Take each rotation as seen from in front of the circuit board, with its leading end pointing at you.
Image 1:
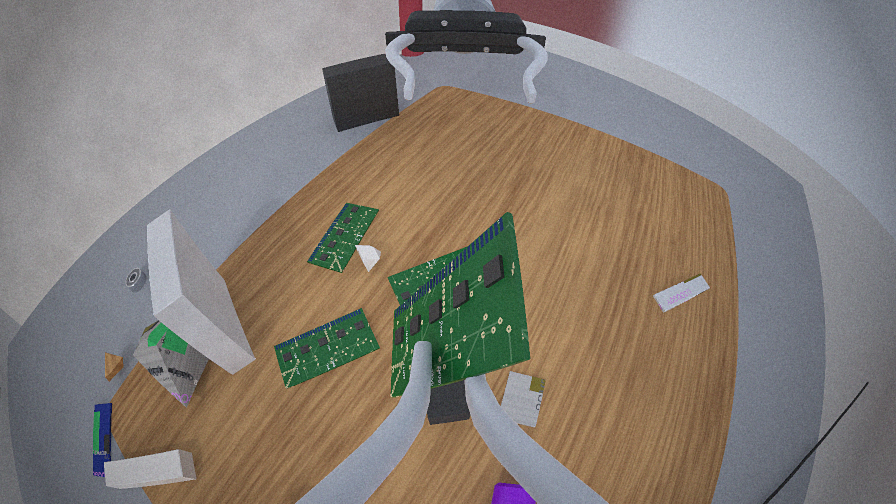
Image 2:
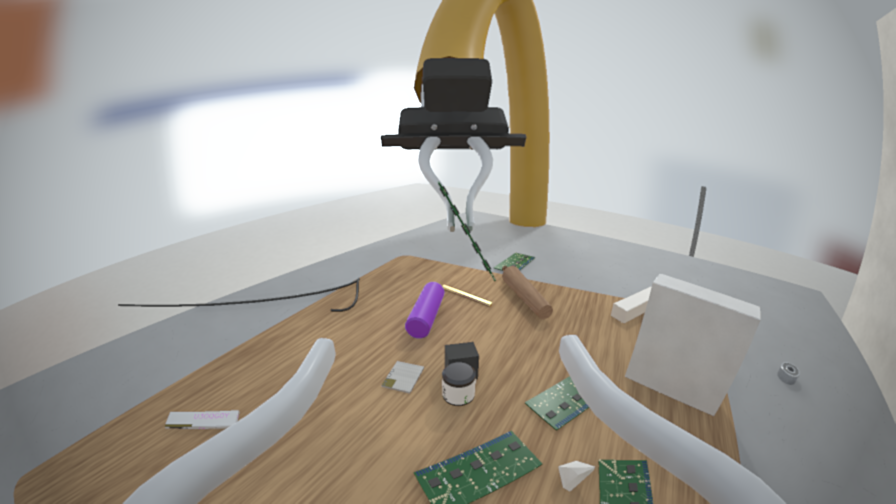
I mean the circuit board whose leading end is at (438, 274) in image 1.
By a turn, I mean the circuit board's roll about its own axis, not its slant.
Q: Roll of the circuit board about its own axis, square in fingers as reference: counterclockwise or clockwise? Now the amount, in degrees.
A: counterclockwise, 29 degrees

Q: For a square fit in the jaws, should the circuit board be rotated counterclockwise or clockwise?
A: clockwise
